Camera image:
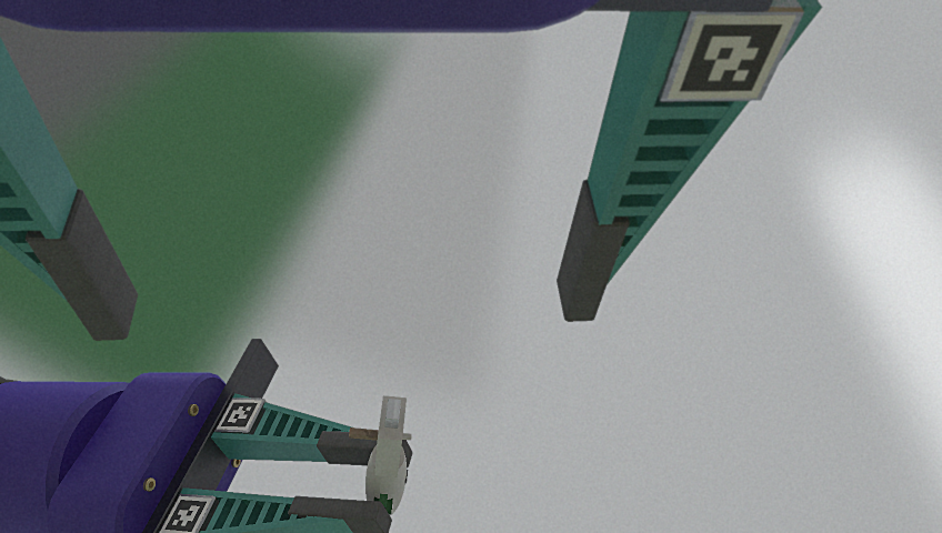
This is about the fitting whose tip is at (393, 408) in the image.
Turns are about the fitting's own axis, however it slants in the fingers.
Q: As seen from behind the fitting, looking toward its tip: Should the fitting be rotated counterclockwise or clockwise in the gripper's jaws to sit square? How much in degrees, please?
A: 11 deg counterclockwise
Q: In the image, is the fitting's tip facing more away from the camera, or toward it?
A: toward
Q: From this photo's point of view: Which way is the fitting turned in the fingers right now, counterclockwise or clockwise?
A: counterclockwise
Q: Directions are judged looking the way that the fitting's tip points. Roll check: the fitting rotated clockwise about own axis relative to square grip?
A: yes
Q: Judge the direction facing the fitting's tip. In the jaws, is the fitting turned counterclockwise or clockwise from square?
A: counterclockwise
